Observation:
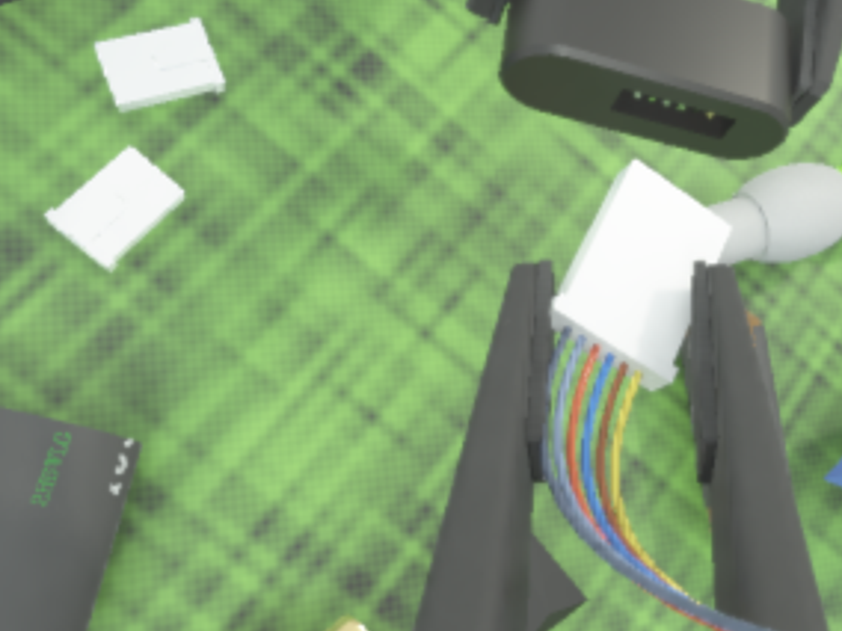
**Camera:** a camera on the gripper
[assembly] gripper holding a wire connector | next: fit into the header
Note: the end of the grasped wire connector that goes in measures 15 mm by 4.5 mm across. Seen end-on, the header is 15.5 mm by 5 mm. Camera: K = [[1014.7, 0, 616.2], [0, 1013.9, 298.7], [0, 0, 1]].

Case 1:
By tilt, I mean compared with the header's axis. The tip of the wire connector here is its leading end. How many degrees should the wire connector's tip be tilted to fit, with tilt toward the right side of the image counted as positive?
-18°

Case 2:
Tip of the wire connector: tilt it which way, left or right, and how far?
18° to the left

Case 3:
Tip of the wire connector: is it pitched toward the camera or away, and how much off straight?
Away, 6°

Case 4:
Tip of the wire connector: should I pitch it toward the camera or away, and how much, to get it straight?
Toward, 6°

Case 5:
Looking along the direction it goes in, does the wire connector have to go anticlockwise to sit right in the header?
Yes

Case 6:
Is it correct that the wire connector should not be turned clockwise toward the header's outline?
Yes

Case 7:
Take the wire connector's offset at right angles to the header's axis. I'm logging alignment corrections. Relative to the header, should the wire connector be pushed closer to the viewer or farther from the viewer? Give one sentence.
It should be pushed closer to the viewer.

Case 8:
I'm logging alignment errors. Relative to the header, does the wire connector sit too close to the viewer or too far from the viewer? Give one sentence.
It sits too far from the viewer.

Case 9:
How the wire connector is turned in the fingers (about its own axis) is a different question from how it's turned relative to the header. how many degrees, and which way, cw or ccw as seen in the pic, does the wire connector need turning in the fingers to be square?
29° ccw

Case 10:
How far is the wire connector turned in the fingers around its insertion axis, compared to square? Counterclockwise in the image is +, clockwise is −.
-29°

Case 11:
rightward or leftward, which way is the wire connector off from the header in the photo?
rightward

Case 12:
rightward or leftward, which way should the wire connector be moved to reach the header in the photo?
leftward
